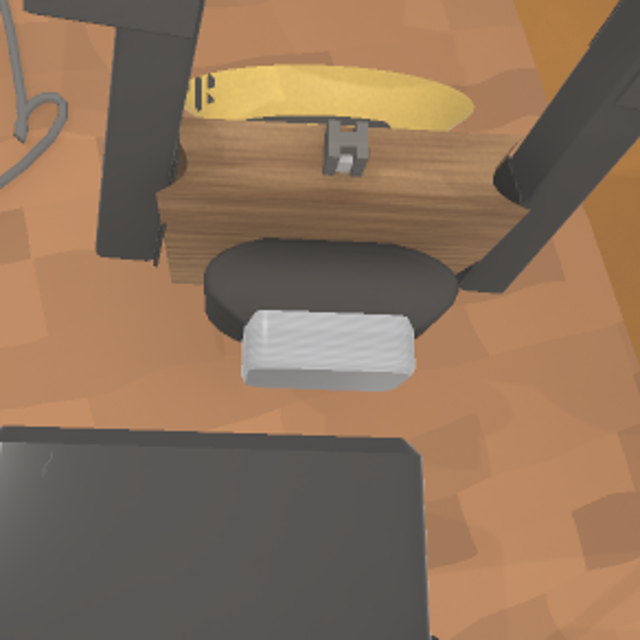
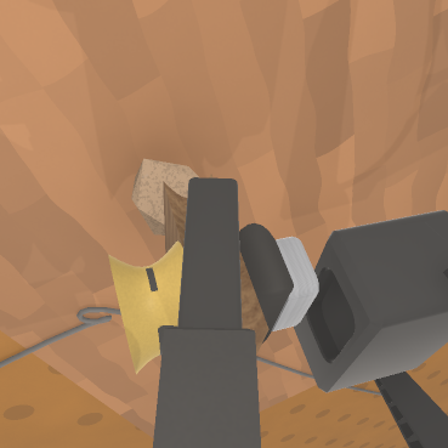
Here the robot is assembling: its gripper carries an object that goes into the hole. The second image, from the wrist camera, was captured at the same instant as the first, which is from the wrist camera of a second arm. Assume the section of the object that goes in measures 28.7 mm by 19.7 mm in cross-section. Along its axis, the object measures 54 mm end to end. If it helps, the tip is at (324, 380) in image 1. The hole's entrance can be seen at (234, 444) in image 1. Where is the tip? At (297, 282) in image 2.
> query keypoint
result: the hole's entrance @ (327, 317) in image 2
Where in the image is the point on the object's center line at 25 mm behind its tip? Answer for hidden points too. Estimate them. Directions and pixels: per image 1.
(325, 244)
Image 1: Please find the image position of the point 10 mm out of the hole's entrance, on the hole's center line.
(235, 381)
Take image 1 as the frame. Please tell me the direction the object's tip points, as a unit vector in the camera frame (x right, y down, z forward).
[-0.02, 0.96, -0.28]
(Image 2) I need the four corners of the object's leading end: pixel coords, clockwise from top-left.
(297, 232), (321, 287), (297, 326), (278, 278)
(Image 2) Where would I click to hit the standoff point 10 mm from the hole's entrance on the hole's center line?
(300, 323)
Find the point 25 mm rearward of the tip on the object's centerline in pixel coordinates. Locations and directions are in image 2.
(220, 299)
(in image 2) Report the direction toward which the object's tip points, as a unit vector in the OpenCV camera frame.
[0.95, -0.21, 0.22]
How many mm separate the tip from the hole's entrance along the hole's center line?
12.2 mm
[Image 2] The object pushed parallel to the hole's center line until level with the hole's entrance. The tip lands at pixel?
(332, 274)
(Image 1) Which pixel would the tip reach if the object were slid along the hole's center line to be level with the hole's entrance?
(325, 451)
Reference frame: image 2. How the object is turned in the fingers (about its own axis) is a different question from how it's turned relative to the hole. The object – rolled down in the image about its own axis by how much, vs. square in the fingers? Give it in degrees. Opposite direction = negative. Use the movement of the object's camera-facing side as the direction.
10
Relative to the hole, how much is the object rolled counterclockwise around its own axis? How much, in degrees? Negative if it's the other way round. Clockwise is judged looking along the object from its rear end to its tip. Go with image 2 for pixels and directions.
-4
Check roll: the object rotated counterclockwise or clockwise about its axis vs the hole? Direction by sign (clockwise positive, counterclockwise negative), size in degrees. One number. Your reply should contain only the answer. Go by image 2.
4
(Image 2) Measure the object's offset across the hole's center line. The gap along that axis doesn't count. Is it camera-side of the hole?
Yes.
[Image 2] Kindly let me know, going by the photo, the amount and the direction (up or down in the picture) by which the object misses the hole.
Up, 13.1 mm
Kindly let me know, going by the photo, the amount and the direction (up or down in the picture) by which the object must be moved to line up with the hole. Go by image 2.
Down, 13.1 mm
